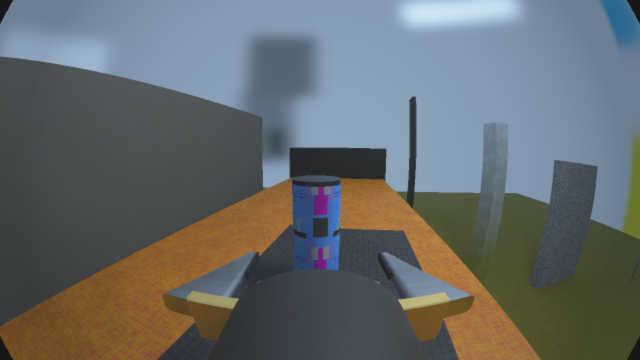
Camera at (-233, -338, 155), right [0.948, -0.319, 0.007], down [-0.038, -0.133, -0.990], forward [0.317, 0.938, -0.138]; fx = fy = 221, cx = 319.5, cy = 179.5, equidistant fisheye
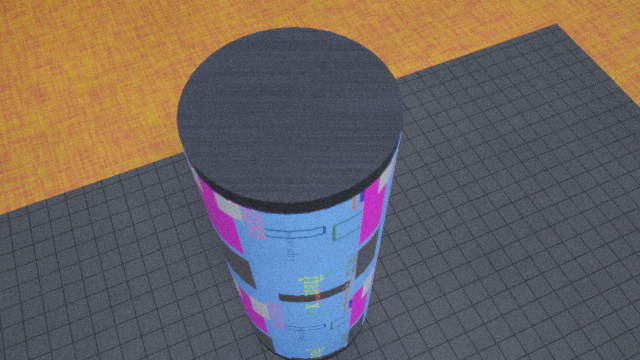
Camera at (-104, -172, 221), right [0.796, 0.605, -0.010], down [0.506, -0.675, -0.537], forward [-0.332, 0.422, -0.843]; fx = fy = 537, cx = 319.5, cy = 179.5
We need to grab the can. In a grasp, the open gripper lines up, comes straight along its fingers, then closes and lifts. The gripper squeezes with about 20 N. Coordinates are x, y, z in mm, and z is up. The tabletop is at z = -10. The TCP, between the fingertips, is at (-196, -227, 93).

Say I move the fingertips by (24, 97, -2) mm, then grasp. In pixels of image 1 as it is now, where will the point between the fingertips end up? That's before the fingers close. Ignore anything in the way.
(311, 213)

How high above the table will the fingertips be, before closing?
101 mm

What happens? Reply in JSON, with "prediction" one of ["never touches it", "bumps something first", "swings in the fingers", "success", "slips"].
{"prediction": "slips"}

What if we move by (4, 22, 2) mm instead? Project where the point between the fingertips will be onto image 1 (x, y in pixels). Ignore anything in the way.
(313, 239)

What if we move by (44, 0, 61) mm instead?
(387, 152)
